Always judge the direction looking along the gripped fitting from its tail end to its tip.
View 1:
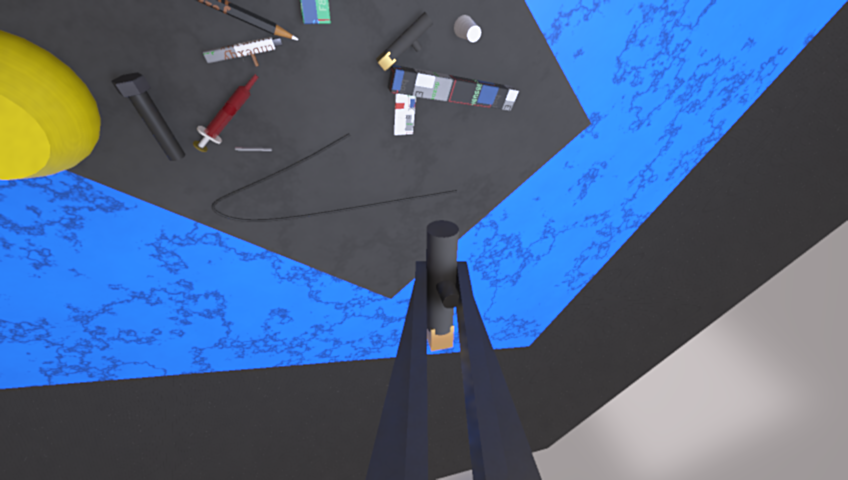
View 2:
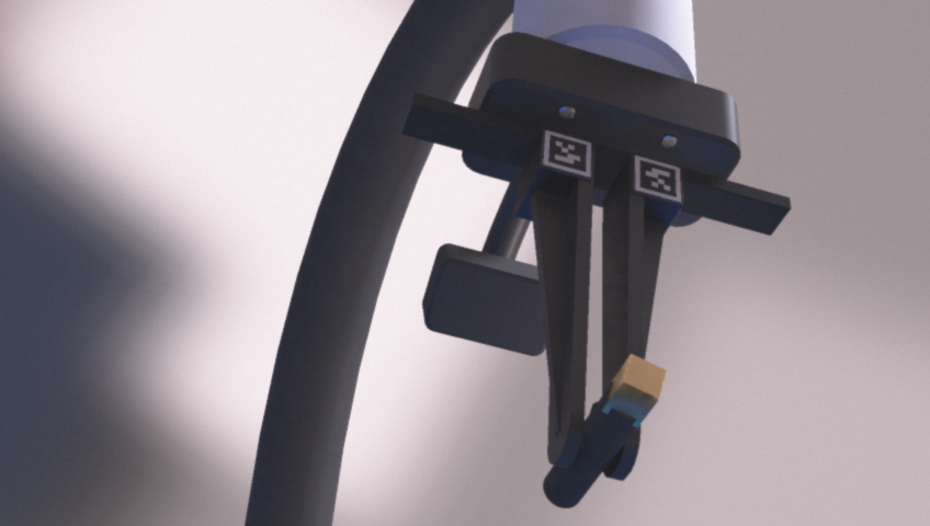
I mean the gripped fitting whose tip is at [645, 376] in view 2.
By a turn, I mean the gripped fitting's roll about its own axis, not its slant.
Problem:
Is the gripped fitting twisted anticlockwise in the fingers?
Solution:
yes
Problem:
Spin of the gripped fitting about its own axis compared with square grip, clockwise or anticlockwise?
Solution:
anticlockwise
